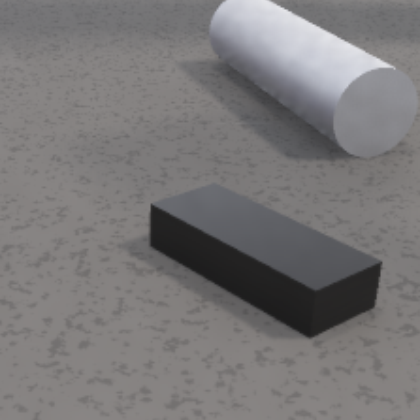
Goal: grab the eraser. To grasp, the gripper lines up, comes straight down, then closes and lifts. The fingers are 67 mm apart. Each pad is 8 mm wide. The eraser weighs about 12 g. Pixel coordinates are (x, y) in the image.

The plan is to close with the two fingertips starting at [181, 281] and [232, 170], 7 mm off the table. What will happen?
It's held firmly, and lifts cleanly.
